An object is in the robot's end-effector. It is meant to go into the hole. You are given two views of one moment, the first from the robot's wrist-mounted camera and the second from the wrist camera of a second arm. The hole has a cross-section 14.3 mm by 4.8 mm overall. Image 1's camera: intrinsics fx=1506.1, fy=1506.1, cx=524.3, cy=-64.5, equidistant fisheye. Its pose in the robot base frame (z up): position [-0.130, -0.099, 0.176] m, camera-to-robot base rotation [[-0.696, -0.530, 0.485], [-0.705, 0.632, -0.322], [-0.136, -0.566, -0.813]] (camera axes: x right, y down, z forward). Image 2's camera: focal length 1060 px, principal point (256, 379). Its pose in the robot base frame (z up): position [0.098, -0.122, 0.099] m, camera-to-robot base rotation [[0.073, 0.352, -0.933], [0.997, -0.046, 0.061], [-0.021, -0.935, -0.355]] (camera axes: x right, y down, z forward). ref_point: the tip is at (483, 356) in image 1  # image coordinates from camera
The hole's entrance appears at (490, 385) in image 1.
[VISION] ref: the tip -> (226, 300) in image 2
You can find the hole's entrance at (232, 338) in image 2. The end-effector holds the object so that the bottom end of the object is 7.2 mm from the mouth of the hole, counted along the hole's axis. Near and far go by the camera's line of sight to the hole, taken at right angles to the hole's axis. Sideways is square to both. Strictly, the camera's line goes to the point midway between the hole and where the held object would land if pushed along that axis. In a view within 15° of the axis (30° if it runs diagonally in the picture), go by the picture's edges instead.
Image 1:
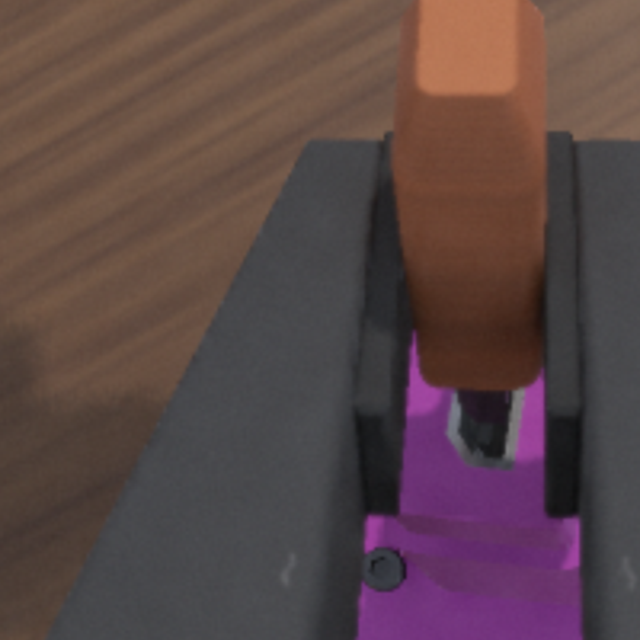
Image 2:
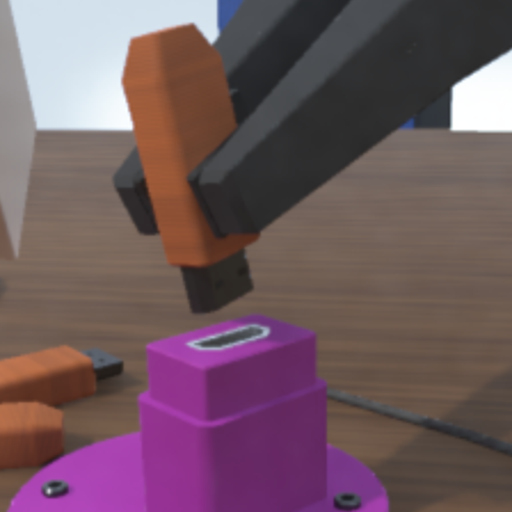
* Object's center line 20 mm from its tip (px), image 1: (477, 243)
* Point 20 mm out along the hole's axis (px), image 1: (452, 314)
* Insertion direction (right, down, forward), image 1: [0.14, 0.57, 0.81]
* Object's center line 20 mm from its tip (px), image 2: (200, 190)
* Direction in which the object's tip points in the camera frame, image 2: [0.21, 0.91, 0.37]
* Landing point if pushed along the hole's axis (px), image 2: (228, 338)
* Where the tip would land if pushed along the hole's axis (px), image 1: (495, 380)
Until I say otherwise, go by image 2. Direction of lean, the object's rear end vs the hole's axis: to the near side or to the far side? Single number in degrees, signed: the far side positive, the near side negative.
-1
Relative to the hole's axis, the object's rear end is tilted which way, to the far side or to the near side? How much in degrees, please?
1° to the near side
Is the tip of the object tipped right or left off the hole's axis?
Right
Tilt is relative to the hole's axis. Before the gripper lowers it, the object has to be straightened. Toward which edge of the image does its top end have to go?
Right
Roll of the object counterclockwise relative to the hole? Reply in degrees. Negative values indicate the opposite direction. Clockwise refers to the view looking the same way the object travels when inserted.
9
